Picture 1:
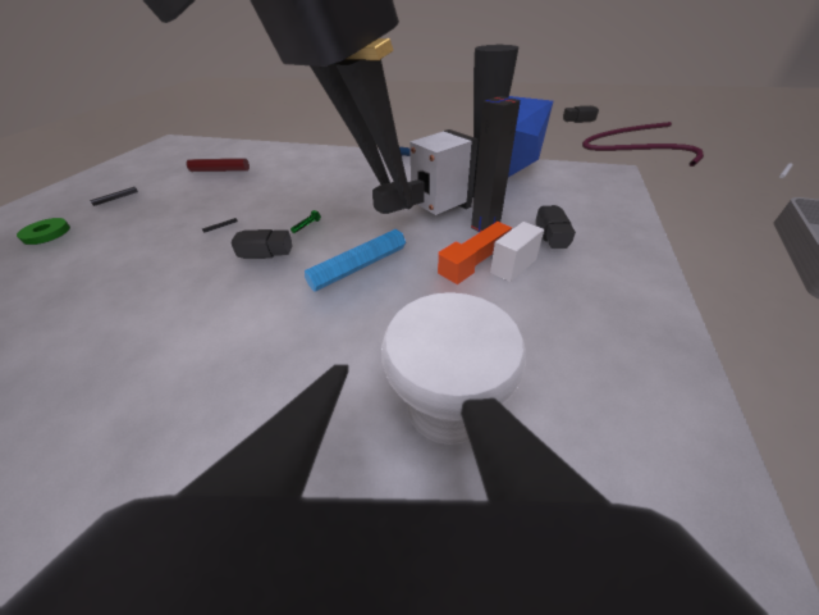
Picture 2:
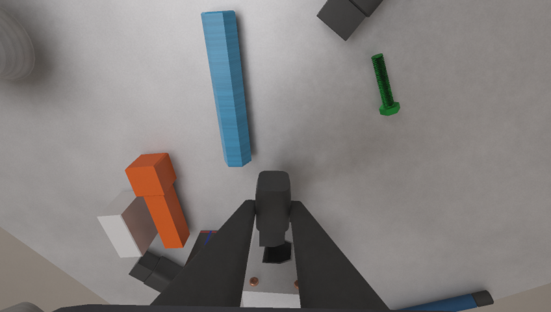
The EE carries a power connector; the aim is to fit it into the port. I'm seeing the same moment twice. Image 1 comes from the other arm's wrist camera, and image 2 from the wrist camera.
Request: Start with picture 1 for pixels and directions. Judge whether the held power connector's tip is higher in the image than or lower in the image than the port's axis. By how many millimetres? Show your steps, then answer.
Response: Tip at (419, 189), port at (423, 181)
Gap along the axis ≈ 7.8 mm
Pushed straight in, it lands at (426, 187)
Its miss has a component of 6.5 px toward the bottom of the picture
Scale that way ≈ 1.2 px/mm
Offset = 6.5 / 1.2 = 5.4 mm
Answer: Lower, 5.4 mm

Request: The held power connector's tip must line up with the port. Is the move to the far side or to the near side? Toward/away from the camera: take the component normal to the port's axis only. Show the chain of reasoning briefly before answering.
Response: Picture 1: tip at (419, 189), port at (423, 181)
Picture 2: tip at (272, 235), port at (278, 250)
Let g be the gap along the axis, d the offset away from picture 1's camera, and s the offset downward in picture 1
s ≈ 5.4 mm
In picture 1 it looks 5.5 mm out along the axis: 0.82 g + 0.58 d - 0.01 s = 5.5
In picture 2 it looks -3.6 mm across the axis (right is positive): 0.91 d - 0.41 s = -3.6
Solving: g = 7.9 mm, d = -1.5 mm
Answer: Far side

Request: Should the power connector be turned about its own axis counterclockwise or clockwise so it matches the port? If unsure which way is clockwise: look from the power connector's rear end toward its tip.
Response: Clockwise

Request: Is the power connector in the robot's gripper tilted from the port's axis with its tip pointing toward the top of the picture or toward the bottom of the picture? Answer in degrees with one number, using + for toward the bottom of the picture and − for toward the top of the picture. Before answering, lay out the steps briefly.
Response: Tip at (419, 189)
30 mm back along its center line: (389, 197)
If it were straight, that would be at (391, 200)
The difference has a component of 3.1 px toward the top of the picture
At about 1.27 px/mm, that's 3.1 / 1.27 = 2.4 mm
Its rear end leans asin(2.4 / 30) = 5° that way, so its tip points toward the bottom of the picture
Answer: 5
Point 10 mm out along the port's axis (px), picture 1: (414, 184)
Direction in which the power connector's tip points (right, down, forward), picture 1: [0.83, -0.36, 0.43]
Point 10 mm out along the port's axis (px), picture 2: (278, 238)
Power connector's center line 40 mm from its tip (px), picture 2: (273, 183)
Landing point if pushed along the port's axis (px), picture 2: (272, 245)

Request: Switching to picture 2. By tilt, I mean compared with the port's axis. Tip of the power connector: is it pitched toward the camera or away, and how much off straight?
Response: Away, 4°

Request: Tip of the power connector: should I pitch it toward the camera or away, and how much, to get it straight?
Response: Toward, 4°
